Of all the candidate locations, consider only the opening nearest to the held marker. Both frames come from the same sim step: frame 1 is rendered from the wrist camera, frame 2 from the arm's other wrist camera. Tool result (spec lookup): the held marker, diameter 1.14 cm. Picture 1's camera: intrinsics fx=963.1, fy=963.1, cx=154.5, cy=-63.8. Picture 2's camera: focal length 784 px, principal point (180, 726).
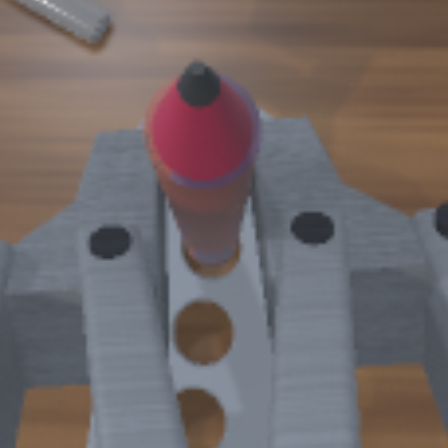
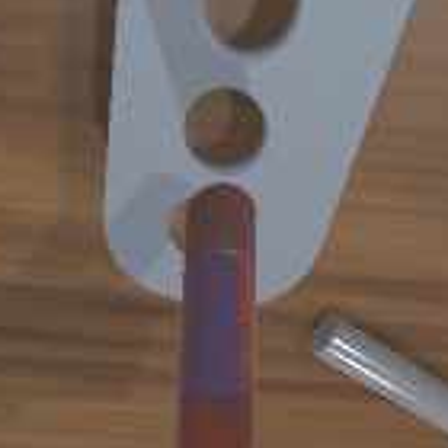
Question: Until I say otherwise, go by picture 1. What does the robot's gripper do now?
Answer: It's lined up and straight, so guide it straight in.
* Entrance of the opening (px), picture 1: (212, 247)
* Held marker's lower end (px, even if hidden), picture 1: (211, 240)
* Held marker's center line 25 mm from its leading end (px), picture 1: (210, 229)
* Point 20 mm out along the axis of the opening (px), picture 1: (211, 239)
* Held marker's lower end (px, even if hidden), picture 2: (221, 212)
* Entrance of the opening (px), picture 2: (223, 134)
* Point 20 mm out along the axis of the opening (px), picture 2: (220, 224)
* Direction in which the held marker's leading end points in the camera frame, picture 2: [0.04, -0.95, 0.30]
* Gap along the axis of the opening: 17.1 mm
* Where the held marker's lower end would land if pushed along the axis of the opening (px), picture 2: (223, 135)
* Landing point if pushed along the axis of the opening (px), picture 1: (211, 246)
